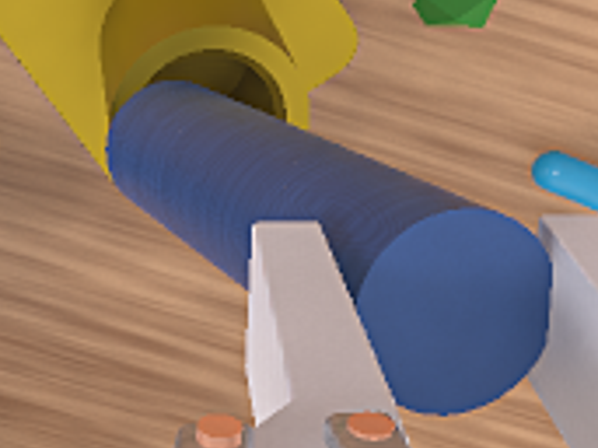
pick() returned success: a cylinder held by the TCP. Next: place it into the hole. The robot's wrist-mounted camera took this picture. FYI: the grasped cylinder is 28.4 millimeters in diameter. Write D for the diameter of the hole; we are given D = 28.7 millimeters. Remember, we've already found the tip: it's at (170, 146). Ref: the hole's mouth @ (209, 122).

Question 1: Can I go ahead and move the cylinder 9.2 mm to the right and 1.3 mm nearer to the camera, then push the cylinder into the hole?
No. Tilt the cylinder's tail end 15° to the left and 7° further from the camera, pivoting on its tip. Then make that move, and guide it straight in.
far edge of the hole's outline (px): (224, 181)
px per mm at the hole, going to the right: 4.8
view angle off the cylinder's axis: 20°
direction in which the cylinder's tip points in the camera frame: [-0.14, -0.28, 0.95]
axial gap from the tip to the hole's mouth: 4.1 mm
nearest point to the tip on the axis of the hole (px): (211, 129)
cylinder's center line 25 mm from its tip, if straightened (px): (180, 192)
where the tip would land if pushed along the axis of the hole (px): (168, 139)
